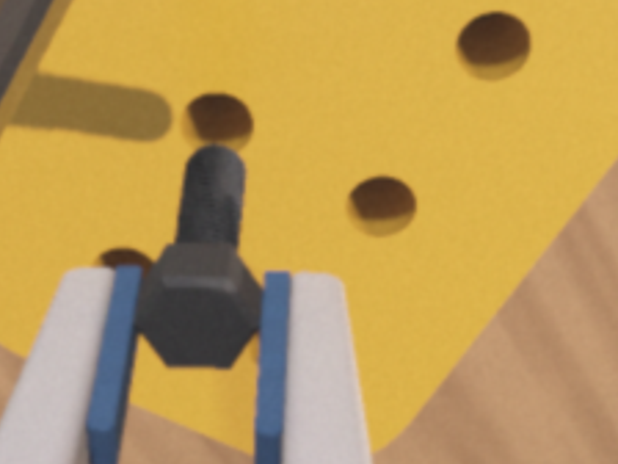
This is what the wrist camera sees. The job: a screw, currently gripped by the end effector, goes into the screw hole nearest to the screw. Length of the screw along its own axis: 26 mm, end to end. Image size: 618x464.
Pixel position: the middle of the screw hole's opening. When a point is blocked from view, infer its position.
(216, 125)
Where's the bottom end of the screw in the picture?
(215, 170)
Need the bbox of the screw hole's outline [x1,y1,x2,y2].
[179, 92, 253, 157]
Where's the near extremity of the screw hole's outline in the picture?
(218, 92)
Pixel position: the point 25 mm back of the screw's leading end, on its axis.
(197, 323)
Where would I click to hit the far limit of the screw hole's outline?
(215, 157)
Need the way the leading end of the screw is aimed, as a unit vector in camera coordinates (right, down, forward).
[0.02, -0.60, 0.80]
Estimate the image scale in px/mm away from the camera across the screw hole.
9.0
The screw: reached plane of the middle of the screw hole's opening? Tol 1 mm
no
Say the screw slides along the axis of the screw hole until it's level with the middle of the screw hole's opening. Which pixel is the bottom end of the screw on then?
(217, 128)
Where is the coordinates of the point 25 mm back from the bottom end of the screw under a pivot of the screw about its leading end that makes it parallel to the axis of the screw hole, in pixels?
(207, 322)
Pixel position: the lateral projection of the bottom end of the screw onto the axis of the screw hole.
(214, 166)
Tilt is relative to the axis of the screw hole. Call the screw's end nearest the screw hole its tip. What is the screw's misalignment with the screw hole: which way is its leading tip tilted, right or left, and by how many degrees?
Right, 2 degrees
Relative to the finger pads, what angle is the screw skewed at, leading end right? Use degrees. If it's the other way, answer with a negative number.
0
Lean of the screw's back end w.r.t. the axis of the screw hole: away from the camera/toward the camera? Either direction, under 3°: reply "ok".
ok
